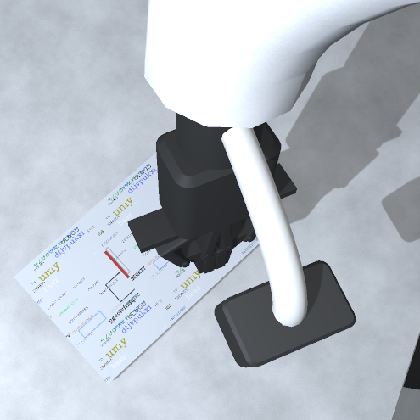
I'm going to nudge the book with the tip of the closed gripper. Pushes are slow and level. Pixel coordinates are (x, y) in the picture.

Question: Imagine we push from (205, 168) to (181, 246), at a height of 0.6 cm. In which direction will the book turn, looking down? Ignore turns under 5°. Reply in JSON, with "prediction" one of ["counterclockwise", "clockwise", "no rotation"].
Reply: {"prediction": "clockwise"}
